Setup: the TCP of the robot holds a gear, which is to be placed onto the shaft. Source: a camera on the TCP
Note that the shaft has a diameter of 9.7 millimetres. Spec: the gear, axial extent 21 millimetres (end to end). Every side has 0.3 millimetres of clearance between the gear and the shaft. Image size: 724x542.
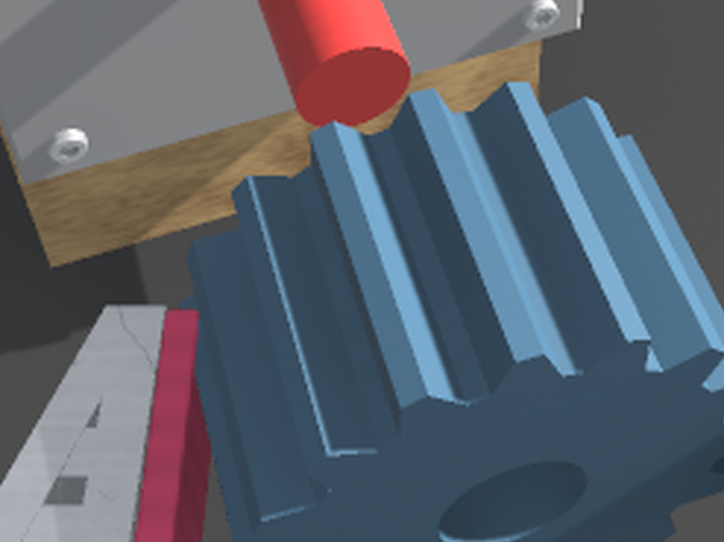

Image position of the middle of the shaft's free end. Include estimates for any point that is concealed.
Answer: [353, 88]
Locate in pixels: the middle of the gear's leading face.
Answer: [418, 249]
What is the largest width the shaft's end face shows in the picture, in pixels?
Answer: 120
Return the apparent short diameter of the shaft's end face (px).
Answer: 73
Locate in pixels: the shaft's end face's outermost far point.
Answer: [366, 121]
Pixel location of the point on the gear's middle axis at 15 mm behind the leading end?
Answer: [484, 427]
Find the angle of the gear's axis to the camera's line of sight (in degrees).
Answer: 56.8
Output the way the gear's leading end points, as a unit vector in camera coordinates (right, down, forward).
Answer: [-0.30, -0.67, 0.68]
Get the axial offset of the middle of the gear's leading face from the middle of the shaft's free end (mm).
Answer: 16
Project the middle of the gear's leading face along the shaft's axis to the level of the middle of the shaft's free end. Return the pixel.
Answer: [354, 88]
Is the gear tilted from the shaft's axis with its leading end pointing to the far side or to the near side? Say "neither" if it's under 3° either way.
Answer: neither
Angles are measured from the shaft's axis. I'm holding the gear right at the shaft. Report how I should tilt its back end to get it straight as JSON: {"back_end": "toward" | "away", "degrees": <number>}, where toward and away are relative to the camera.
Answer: {"back_end": "away", "degrees": 2.0}
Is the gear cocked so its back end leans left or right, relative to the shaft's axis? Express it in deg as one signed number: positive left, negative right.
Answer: 1.2
